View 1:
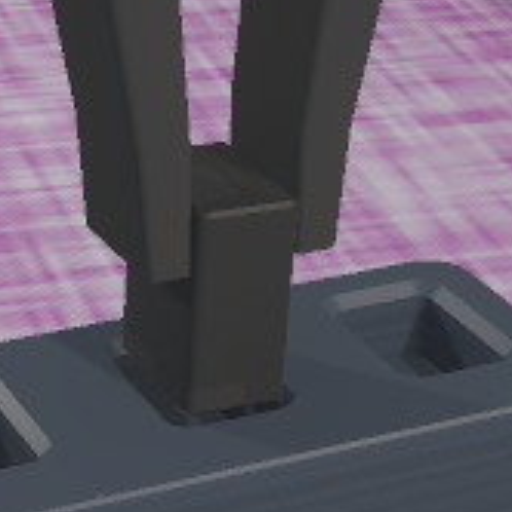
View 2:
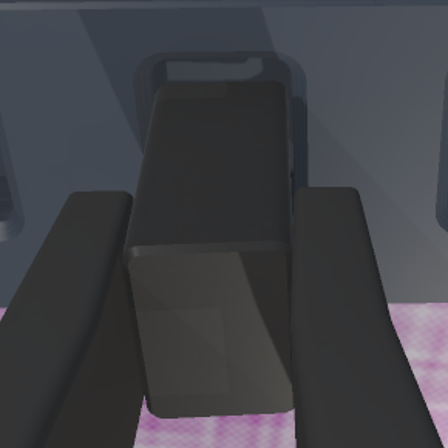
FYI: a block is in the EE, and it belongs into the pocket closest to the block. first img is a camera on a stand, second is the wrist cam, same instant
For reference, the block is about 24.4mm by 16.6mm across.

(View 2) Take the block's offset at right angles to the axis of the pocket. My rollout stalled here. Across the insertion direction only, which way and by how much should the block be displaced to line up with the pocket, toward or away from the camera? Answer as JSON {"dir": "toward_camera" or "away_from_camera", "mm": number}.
{"dir": "toward_camera", "mm": 1}

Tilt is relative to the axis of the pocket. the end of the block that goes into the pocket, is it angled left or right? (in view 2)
left

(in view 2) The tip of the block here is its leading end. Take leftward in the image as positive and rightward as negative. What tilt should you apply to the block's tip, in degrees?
-2°
